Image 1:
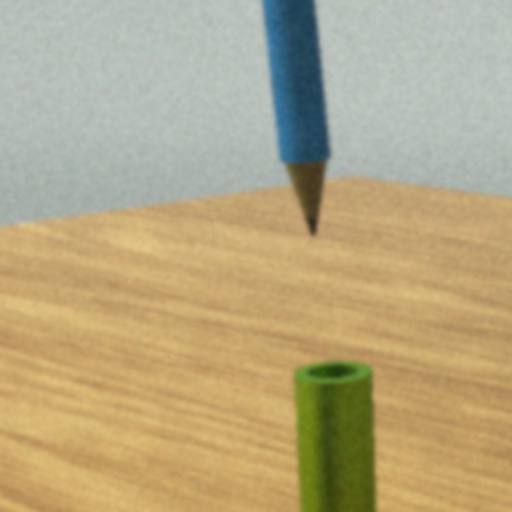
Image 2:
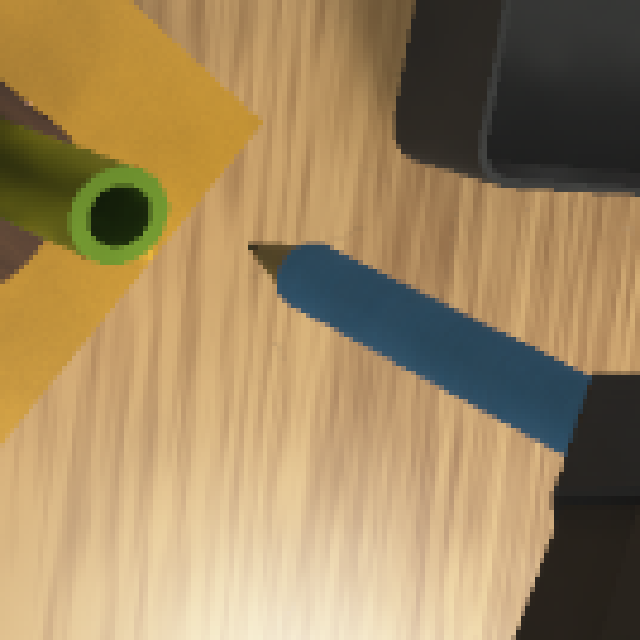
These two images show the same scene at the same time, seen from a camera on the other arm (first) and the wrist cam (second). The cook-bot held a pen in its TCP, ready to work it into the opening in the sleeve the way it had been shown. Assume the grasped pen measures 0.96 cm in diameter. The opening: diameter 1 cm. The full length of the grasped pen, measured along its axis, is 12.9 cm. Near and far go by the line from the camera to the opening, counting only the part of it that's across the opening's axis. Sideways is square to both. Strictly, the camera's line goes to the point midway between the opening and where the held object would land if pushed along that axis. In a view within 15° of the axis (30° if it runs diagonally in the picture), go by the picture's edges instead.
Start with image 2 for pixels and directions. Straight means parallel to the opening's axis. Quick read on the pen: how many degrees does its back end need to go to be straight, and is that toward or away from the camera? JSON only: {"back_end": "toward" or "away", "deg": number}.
{"back_end": "toward", "deg": 2.4}
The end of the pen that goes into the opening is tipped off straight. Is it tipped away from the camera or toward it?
toward
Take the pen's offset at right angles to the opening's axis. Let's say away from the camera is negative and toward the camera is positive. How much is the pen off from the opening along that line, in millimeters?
-4 mm
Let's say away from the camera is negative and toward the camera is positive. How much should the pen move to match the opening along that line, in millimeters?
+4 mm
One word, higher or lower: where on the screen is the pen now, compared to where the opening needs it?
higher
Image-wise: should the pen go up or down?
Down
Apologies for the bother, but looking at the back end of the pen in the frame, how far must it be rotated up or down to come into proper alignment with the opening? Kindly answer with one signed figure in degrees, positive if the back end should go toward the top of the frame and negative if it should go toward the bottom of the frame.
+3.6°
